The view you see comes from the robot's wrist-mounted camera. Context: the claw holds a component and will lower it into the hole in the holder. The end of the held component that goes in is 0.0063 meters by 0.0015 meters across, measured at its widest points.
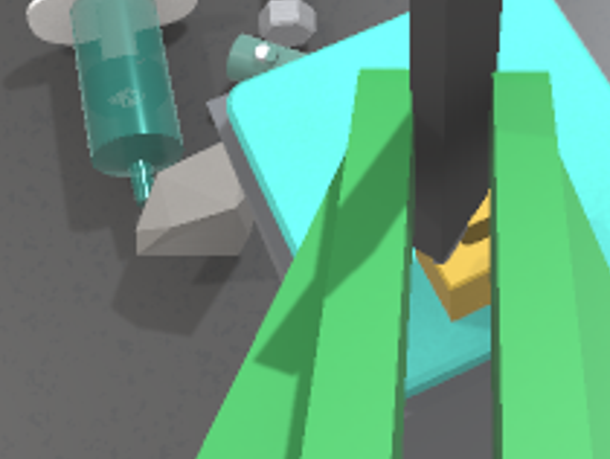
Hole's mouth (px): (486, 227)
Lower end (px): (450, 252)
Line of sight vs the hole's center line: 22°
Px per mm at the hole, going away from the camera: 7.8
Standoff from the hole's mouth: 3.4 mm
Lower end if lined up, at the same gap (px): (486, 217)
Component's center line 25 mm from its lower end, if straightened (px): (443, 163)
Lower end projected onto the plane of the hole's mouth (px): (450, 262)
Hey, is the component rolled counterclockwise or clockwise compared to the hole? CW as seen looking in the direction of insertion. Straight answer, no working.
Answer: Counterclockwise
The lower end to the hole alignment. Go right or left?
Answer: Right
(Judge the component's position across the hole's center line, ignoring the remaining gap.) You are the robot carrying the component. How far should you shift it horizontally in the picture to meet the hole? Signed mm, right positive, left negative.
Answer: +4.3 mm
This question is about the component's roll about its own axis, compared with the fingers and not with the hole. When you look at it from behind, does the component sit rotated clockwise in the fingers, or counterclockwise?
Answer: clockwise
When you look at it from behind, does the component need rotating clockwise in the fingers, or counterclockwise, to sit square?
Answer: counterclockwise
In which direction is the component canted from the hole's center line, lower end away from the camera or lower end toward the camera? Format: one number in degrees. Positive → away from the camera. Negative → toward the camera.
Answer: 0
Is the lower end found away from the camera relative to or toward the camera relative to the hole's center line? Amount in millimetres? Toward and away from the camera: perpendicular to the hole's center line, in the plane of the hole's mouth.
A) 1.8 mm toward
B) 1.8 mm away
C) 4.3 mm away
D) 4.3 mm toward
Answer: D
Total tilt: 2°
